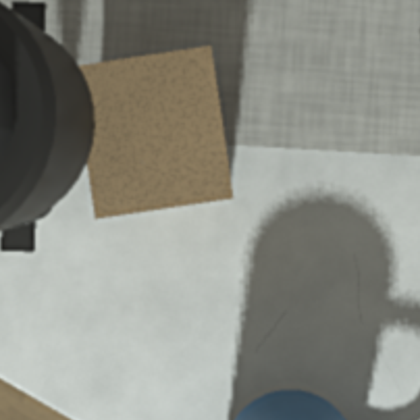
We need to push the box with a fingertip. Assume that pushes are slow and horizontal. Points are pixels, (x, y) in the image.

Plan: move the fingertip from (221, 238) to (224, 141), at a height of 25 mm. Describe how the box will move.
It slides, and turns counterclockwise by about 45° (seen from above).

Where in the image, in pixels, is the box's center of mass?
(159, 134)

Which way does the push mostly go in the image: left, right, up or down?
up
